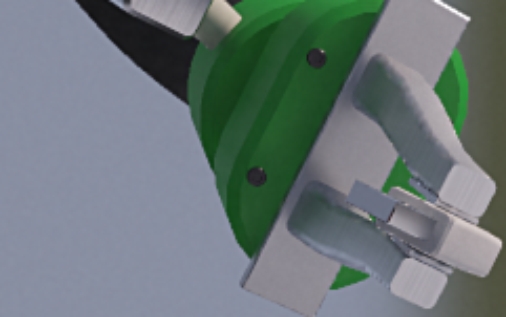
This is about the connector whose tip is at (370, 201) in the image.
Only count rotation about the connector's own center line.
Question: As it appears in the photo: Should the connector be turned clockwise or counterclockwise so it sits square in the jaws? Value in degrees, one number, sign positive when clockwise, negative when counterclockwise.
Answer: 3

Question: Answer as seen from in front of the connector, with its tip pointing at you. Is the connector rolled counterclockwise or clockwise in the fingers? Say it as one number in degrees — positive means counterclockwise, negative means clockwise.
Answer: 3

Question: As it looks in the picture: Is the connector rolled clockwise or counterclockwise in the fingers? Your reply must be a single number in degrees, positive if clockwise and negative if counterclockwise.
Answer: -3
